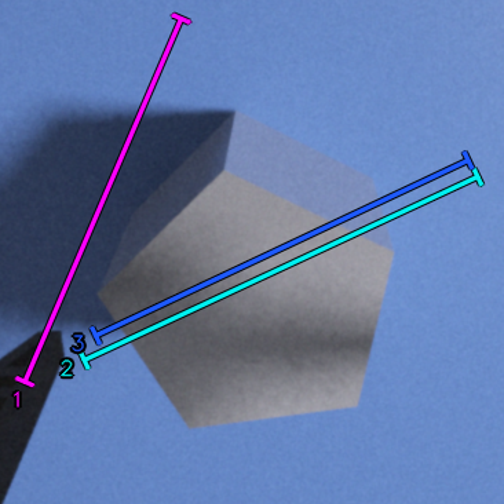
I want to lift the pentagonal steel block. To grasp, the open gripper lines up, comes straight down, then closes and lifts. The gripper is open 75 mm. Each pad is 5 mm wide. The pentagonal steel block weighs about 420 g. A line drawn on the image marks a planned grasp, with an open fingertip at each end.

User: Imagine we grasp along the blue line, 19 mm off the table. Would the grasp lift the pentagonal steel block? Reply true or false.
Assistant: true
